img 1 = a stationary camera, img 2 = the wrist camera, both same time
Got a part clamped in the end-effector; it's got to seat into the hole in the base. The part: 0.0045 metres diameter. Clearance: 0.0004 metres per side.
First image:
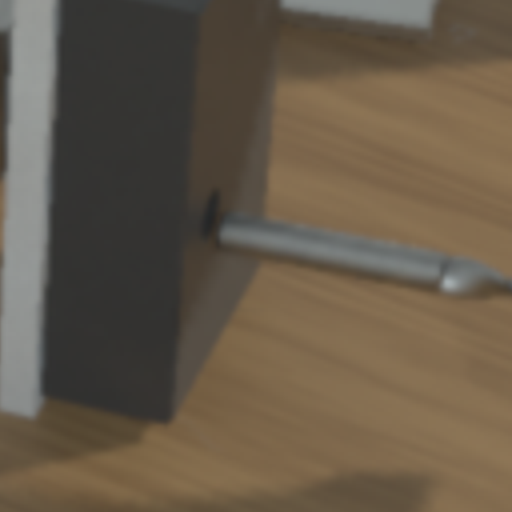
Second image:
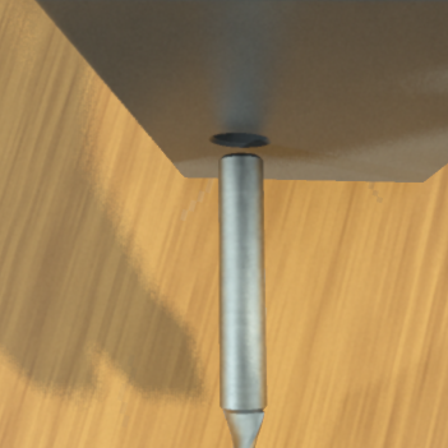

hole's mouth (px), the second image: (240, 140)
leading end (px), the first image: (221, 230)
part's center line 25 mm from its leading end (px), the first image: (452, 276)
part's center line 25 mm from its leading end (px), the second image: (243, 417)

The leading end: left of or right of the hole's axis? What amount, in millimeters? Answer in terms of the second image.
right, 0.1 mm

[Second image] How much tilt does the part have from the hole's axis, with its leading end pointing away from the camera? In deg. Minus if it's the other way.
0.4
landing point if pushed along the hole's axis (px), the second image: (241, 144)
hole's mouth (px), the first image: (210, 215)
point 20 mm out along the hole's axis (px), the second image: (232, 350)
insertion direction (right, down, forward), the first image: [-0.97, -0.22, 0.08]
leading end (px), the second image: (240, 156)
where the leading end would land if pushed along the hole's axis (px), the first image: (209, 227)
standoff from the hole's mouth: 1.3 mm
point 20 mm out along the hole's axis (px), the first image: (393, 257)

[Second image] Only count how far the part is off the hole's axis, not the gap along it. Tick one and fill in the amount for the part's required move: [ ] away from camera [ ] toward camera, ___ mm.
Toward camera, 1.6 mm

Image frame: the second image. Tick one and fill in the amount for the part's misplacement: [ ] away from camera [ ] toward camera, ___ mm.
Away from camera, 1.6 mm
